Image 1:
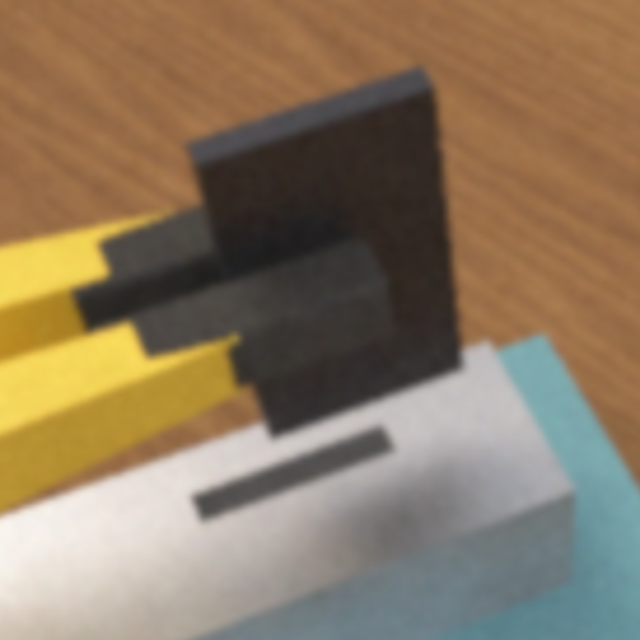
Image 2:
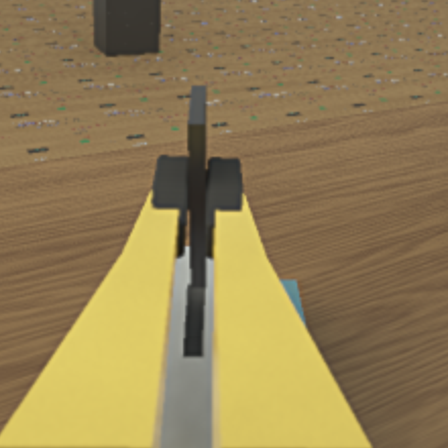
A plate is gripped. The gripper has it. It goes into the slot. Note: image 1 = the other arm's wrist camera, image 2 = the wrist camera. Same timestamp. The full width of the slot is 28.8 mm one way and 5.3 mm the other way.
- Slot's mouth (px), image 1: [293, 472]
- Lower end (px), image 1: [363, 395]
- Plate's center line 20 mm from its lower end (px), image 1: [343, 286]
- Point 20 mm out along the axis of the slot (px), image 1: [271, 379]
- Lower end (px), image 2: [199, 257]
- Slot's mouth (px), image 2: [195, 318]
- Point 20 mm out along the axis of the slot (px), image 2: [198, 253]
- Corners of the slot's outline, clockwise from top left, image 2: [187, 284], [205, 284], [204, 357], [182, 357]
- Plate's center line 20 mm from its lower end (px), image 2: [198, 193]
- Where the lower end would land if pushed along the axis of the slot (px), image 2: [197, 290]
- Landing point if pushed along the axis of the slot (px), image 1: [372, 446]
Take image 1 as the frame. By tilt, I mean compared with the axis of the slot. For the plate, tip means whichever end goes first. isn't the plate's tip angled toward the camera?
yes
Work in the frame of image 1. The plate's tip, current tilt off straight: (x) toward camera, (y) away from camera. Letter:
x
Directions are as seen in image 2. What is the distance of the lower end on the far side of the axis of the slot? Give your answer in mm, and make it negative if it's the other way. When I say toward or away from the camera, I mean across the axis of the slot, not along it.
+11.5
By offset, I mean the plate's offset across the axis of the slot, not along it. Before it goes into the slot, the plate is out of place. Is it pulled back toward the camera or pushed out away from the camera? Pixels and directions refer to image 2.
Pushed out
